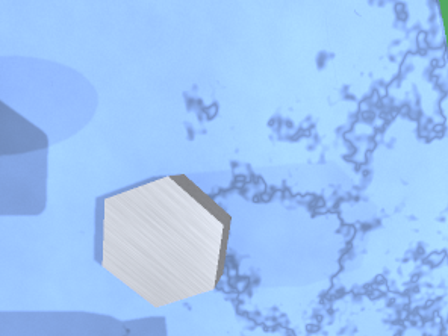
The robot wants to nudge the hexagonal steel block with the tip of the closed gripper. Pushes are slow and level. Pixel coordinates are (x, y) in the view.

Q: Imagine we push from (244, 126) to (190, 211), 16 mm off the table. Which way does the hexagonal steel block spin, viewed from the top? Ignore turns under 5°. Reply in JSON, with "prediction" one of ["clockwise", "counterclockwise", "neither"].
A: {"prediction": "neither"}
